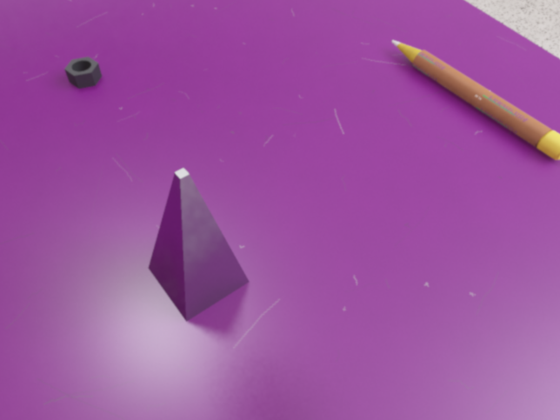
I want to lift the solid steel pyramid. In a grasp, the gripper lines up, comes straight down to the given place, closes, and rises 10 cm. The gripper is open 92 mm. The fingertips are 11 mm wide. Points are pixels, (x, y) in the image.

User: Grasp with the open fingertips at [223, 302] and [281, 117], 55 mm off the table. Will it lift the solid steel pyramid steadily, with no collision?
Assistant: No.
